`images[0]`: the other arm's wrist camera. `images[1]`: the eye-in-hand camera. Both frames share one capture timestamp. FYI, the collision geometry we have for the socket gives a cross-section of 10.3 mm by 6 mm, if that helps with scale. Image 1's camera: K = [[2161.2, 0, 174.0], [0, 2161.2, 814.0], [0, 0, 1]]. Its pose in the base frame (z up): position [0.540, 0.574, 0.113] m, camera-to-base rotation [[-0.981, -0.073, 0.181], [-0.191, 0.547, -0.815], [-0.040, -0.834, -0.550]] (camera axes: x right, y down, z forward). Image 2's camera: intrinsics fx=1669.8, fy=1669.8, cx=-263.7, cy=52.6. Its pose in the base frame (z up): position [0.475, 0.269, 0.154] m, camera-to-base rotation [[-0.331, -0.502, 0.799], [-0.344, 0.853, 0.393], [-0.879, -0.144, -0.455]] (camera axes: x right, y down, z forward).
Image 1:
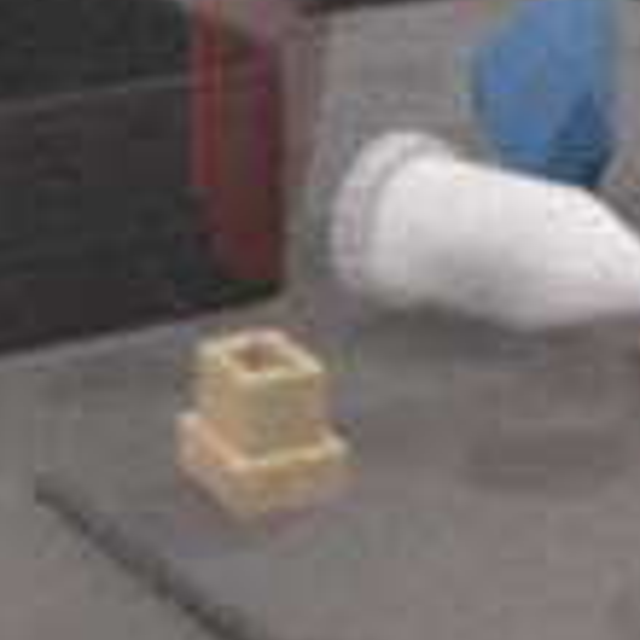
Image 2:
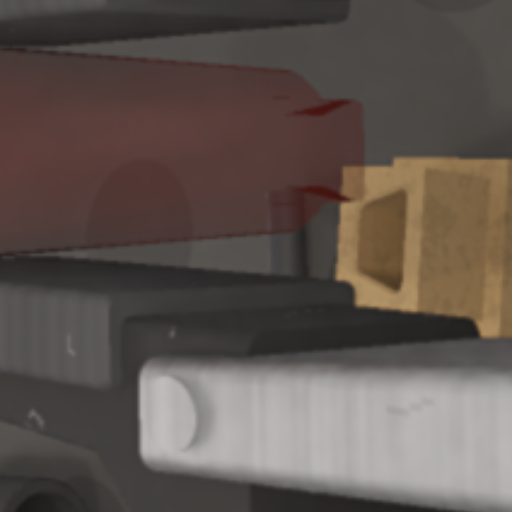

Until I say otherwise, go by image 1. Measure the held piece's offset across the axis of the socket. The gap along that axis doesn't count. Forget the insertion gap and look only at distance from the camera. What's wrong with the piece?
Too far from the camera.

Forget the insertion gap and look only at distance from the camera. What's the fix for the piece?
Move it toward the camera.

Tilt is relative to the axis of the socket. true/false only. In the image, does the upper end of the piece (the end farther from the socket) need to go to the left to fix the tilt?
true

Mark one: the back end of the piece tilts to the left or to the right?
right

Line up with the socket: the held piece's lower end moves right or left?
Right

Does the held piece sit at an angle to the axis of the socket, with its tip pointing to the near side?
No

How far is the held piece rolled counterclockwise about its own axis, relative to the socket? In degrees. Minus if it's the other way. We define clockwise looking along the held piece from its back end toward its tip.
0
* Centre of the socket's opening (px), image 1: (260, 356)
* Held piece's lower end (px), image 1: (248, 265)
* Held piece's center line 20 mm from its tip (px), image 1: (256, 103)
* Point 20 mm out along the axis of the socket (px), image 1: (257, 191)
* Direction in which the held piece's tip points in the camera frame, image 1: [-0.02, 0.77, 0.63]
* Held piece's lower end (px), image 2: (342, 150)
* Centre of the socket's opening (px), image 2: (378, 238)
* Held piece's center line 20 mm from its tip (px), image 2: (192, 151)
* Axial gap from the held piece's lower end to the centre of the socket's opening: 8.4 mm
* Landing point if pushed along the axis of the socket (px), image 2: (401, 160)
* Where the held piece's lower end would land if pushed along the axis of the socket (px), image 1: (250, 331)
